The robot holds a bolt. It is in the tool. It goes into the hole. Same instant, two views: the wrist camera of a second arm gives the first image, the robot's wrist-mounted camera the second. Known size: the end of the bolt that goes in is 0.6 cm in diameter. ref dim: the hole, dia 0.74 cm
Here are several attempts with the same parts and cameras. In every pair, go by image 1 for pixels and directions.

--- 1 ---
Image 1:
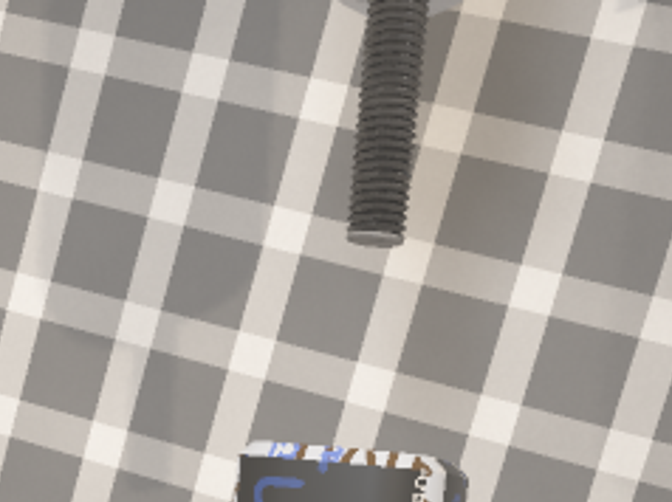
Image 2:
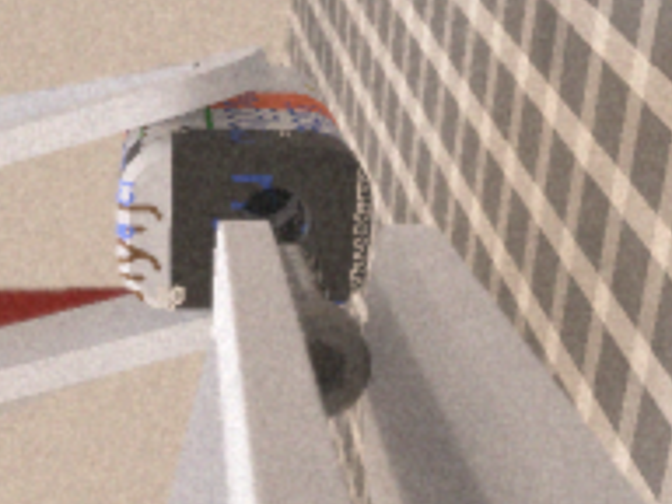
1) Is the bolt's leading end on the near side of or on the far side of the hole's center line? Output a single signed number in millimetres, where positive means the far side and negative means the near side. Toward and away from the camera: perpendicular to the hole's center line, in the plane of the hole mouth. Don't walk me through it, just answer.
0.0
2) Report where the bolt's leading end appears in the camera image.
(374, 241)
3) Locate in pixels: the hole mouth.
(353, 454)

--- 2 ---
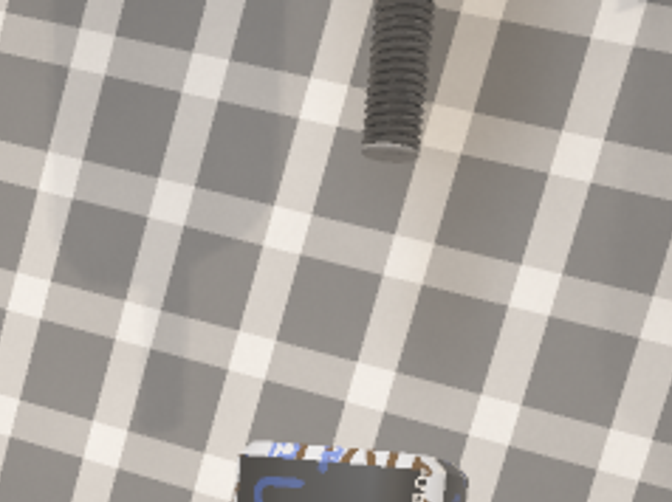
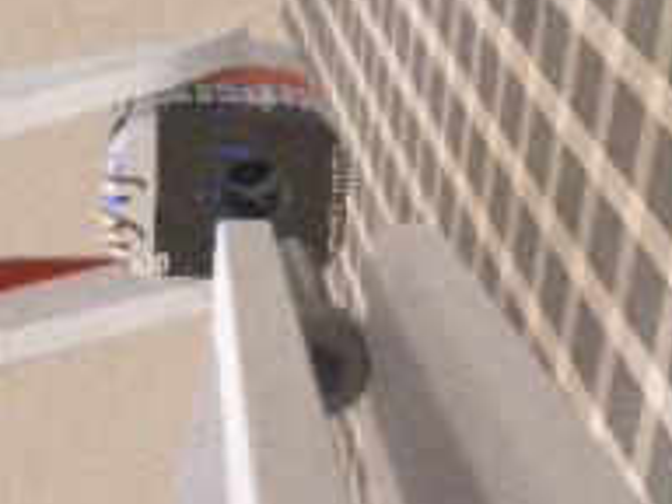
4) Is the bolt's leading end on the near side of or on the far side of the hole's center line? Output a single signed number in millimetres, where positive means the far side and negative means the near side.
1.8
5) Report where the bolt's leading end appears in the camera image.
(389, 155)
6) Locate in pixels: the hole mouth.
(353, 454)

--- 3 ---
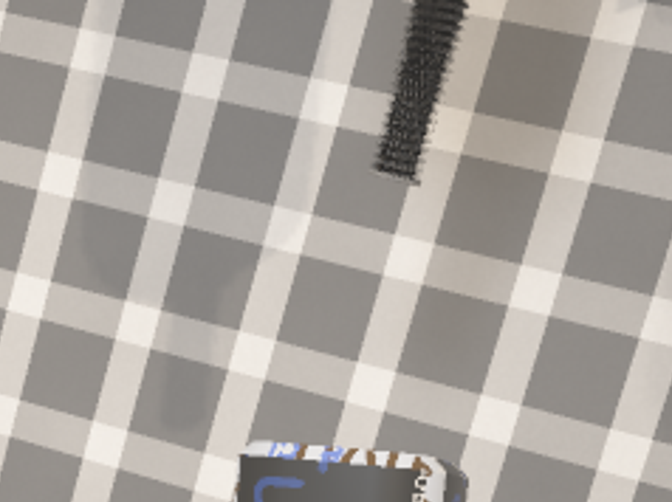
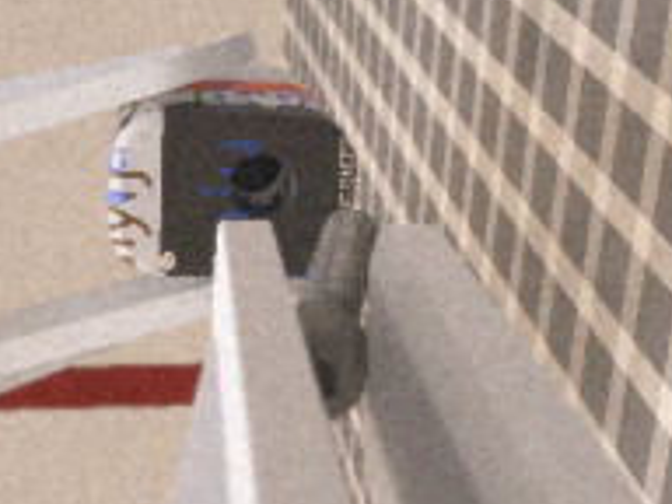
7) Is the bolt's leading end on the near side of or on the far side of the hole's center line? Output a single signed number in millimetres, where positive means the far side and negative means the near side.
7.1
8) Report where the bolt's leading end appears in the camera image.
(393, 180)
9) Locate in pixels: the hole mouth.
(353, 454)

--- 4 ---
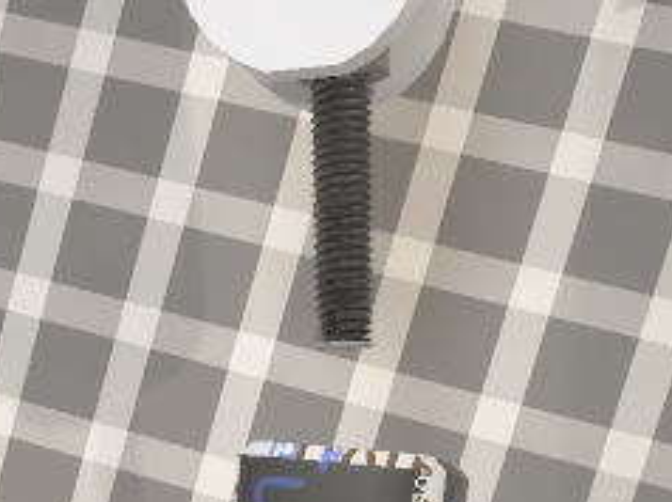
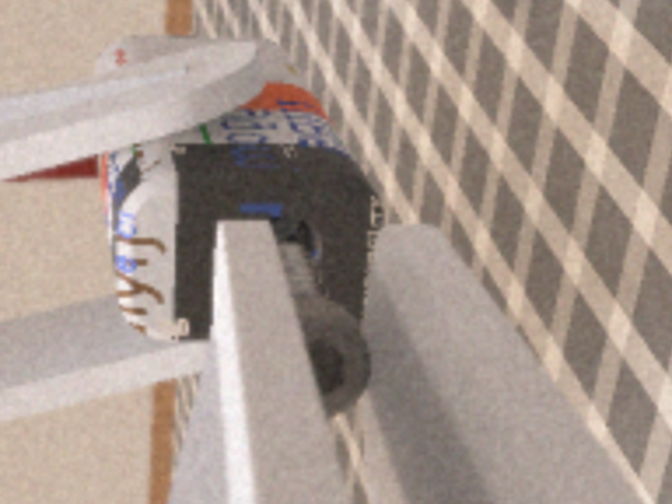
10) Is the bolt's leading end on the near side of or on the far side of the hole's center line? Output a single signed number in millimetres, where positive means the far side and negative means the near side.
-0.8
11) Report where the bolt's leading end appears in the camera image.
(344, 347)
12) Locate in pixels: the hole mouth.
(353, 454)

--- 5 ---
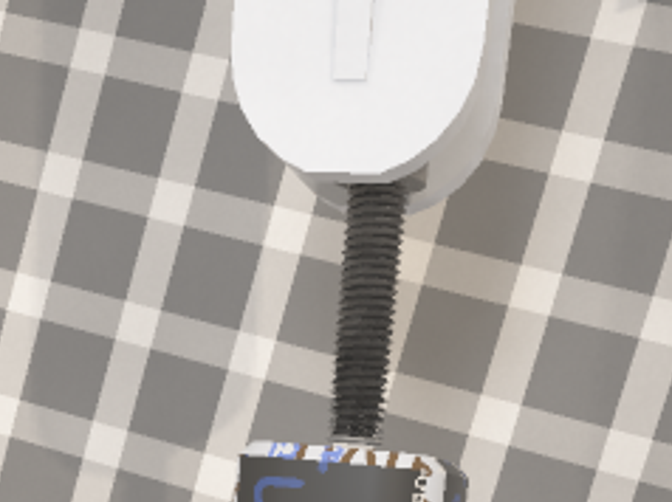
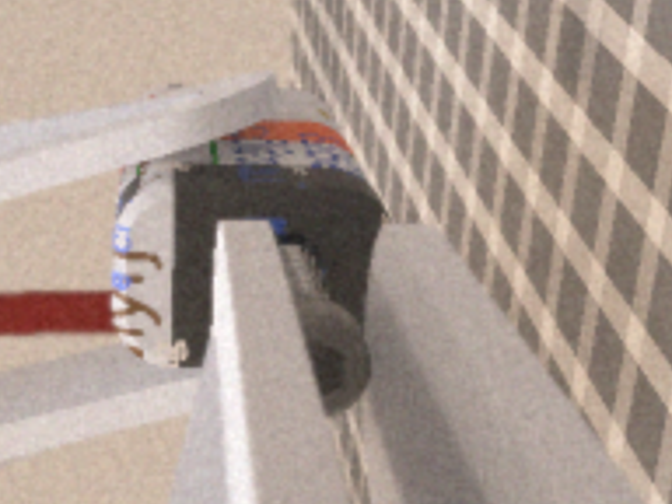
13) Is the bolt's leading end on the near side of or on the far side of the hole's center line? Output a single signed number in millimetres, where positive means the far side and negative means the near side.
0.0
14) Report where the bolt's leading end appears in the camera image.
(354, 442)
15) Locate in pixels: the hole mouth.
(353, 454)

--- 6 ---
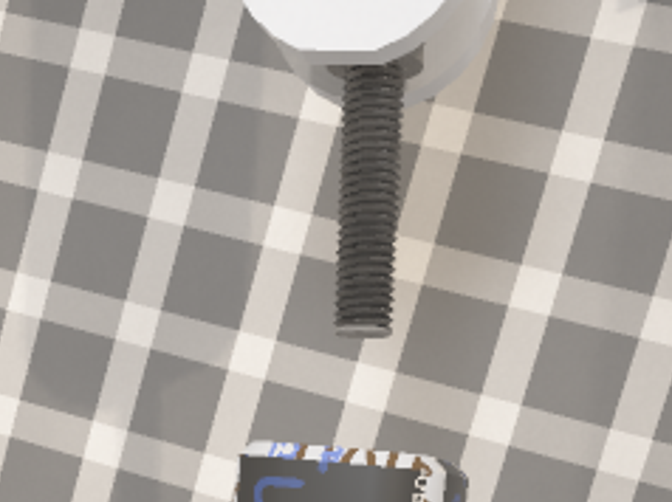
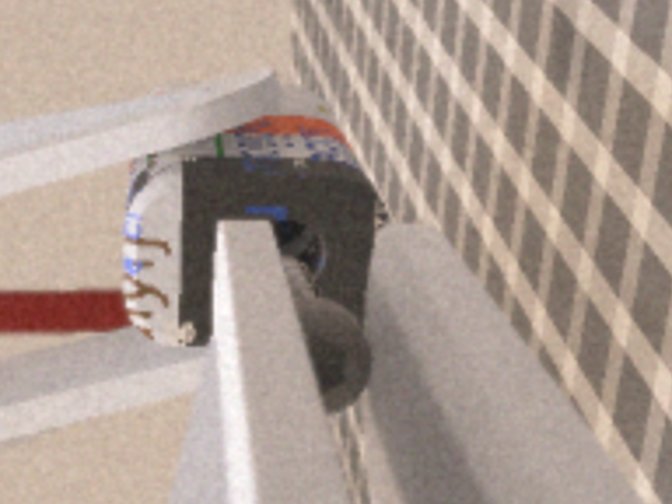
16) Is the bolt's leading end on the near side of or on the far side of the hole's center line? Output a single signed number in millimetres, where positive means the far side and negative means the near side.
-1.3
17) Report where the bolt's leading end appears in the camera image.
(362, 334)
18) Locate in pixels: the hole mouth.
(353, 454)
